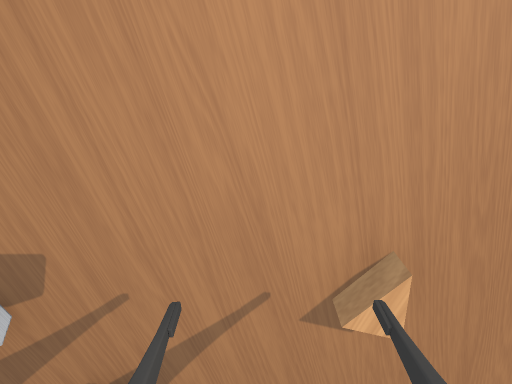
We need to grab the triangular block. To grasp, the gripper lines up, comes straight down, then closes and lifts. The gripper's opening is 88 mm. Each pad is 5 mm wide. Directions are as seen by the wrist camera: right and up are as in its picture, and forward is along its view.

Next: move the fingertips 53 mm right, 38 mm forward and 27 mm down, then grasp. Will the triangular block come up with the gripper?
No.

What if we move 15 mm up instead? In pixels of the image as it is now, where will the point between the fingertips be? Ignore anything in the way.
(277, 272)

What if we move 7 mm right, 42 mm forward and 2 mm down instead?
(284, 279)

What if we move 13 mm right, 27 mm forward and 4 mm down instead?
(297, 291)

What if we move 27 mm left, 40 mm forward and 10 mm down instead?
(226, 293)
